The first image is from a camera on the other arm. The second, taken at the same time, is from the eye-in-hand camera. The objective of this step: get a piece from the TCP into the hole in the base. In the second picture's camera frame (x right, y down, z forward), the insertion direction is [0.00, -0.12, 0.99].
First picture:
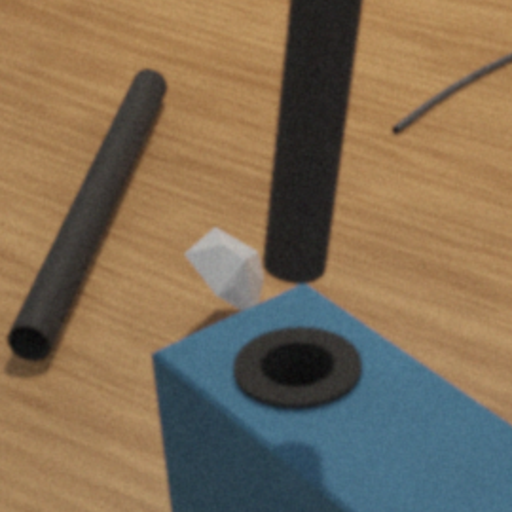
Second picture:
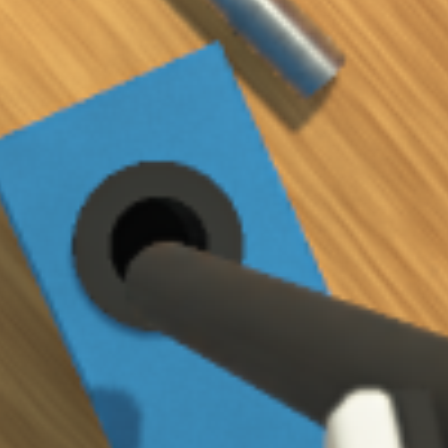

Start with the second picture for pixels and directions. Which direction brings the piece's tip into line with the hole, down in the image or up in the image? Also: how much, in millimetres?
Up, 4.3 mm
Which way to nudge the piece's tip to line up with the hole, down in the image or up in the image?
Up
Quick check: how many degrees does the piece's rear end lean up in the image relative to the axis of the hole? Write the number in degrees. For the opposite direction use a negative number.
-3
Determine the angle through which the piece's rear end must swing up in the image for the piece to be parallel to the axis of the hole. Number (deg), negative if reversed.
3
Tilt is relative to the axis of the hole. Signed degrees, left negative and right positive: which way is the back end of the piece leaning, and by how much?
+7°
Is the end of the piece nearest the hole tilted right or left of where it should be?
left
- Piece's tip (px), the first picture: (294, 265)
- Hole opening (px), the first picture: (297, 364)
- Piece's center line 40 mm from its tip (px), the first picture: (322, 35)
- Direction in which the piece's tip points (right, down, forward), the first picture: [-0.14, 0.74, 0.66]
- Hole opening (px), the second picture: (158, 246)
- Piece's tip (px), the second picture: (167, 286)
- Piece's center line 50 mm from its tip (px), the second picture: (279, 337)
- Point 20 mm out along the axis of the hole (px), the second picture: (171, 249)
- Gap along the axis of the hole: 23.1 mm
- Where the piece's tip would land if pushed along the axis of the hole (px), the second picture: (153, 279)
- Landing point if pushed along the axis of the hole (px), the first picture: (299, 379)
